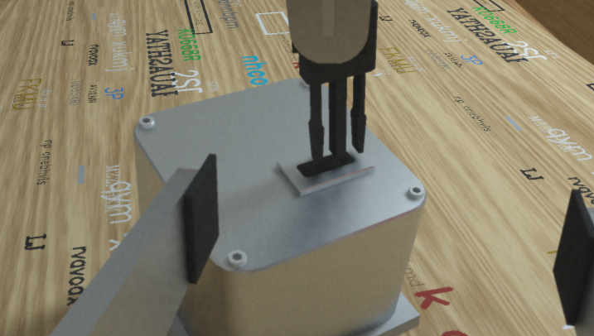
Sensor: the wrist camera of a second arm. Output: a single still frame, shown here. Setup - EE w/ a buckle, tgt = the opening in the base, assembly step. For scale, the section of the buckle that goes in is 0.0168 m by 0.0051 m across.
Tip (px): (337, 154)
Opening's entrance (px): (325, 163)
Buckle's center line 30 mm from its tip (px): (337, 69)
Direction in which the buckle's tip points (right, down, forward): [0.00, 0.77, 0.64]
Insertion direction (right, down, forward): [-0.12, 0.76, 0.64]
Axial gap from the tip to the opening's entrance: 1 mm
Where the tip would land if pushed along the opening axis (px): (337, 157)

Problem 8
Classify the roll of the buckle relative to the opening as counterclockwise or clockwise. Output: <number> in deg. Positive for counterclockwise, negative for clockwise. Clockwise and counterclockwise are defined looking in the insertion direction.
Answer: -8

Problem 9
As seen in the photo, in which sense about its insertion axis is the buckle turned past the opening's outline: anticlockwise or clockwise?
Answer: clockwise

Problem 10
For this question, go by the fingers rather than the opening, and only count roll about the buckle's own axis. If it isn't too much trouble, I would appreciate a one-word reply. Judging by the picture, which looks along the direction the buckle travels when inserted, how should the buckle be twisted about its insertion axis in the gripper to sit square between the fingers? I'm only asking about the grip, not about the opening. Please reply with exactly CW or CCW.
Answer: CW

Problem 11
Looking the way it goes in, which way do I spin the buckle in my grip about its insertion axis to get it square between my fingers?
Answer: Clockwise

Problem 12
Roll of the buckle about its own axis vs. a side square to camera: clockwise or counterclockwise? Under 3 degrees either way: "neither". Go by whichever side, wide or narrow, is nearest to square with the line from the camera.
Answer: Counterclockwise

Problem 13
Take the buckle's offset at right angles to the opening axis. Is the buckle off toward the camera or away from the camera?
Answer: away from the camera

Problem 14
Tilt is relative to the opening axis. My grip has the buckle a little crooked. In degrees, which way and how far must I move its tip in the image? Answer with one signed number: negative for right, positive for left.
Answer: 7°

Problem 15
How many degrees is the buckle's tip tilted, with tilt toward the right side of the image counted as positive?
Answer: 7°
